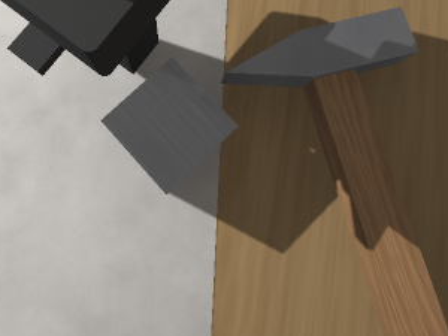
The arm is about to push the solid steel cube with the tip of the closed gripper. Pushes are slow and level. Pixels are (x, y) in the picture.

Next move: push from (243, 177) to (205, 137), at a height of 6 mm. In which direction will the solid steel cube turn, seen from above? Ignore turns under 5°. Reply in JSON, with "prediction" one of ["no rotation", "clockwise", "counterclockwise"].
{"prediction": "counterclockwise"}
